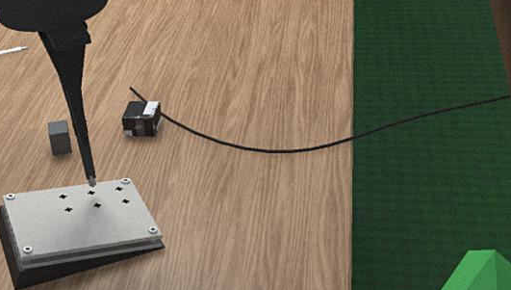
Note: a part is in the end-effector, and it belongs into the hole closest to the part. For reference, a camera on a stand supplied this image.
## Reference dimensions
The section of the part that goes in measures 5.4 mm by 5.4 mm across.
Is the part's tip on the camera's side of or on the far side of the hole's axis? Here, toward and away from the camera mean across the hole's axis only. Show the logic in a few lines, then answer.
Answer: Tip at (92, 185), hole at (91, 192)
Gap along the axis ≈ 9.8 mm
Pushed straight in, it lands at (92, 196)
Its miss has a component of 3.4 px towards the camera
Scale that way ≈ 0.71 px/mm
Offset = 3.4 / 0.71 = 4.8 mm
Final answer: camera's side
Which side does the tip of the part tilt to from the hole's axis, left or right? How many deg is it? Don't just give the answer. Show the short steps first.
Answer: Tip at (92, 185)
30 mm back along its center line: (85, 152)
If it were straight, that would be at (92, 150)
The difference has a component of 7.2 px left
At about 1.37 px/mm, that's 7.2 / 1.37 = 5.3 mm
Its tail end leans asin(5.3 / 30) = 10° that way, so its tip points right
Final answer: right, 10°
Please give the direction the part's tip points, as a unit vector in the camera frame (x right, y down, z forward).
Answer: [0.13, 0.79, 0.60]
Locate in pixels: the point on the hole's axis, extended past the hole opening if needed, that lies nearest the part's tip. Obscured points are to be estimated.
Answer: (91, 181)
